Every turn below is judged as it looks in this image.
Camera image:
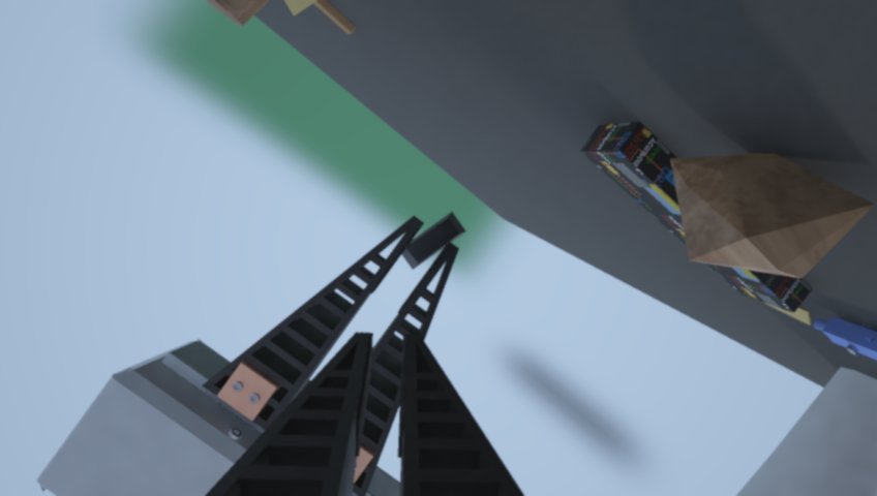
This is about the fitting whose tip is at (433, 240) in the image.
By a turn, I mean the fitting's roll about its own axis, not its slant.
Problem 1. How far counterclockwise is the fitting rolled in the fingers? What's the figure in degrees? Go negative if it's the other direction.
-18
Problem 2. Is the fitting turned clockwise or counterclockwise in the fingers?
clockwise
